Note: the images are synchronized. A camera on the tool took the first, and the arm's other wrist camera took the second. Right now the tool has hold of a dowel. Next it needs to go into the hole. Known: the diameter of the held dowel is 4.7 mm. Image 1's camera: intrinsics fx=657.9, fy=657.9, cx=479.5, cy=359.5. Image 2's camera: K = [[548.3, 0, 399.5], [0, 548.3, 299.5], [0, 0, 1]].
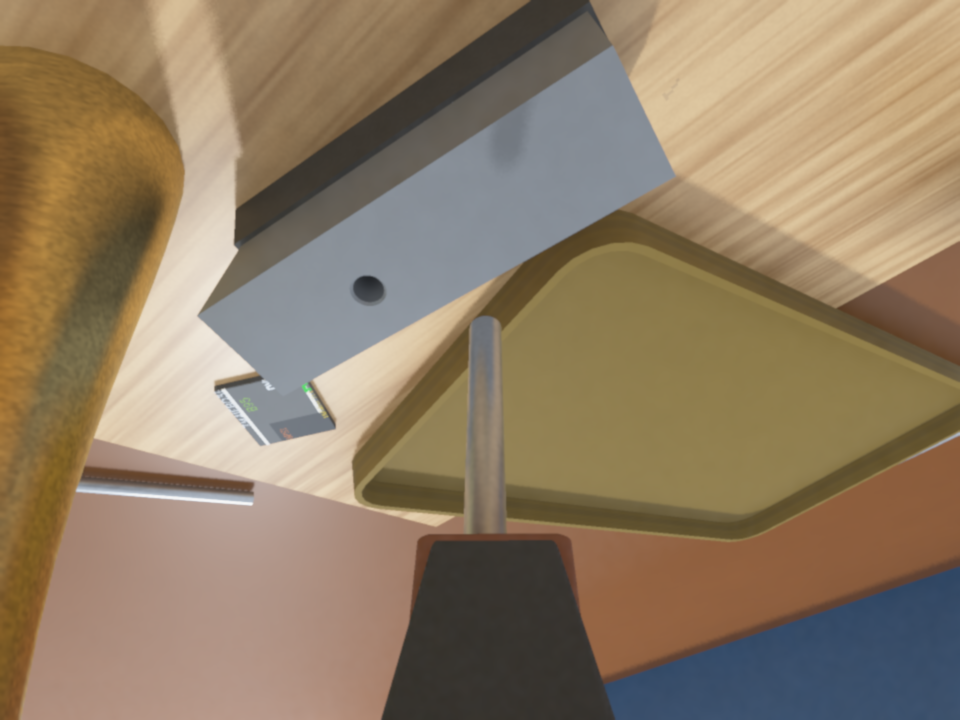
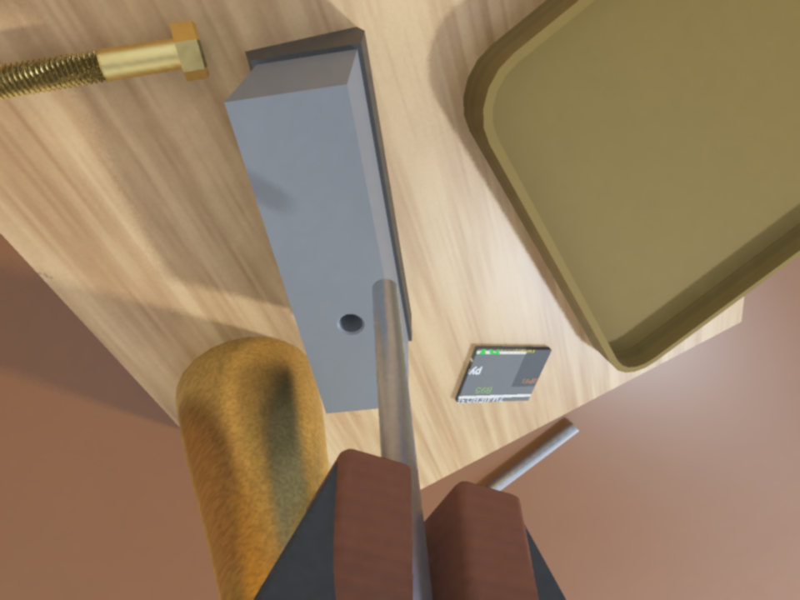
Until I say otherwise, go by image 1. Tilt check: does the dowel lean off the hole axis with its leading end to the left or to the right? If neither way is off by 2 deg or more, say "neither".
neither
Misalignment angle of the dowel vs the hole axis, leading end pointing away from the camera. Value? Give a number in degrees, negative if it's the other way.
-5
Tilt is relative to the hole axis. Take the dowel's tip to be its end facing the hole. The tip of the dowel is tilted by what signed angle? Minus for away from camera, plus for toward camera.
+5°
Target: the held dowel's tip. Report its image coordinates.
(485, 328)
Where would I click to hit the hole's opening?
(368, 290)
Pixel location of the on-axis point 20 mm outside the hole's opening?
(348, 366)
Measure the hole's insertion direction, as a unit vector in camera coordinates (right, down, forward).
[0.00, -0.60, 0.80]
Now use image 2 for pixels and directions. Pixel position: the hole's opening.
(350, 324)
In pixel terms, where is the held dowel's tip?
(384, 289)
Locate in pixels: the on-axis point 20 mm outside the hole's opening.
(342, 392)
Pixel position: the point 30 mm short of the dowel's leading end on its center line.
(395, 422)
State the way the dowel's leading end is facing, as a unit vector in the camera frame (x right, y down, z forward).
[-0.07, -0.63, 0.78]
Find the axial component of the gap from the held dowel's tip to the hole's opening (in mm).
11 mm
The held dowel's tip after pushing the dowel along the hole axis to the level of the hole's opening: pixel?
(386, 257)
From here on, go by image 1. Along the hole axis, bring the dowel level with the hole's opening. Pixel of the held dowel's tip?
(485, 290)
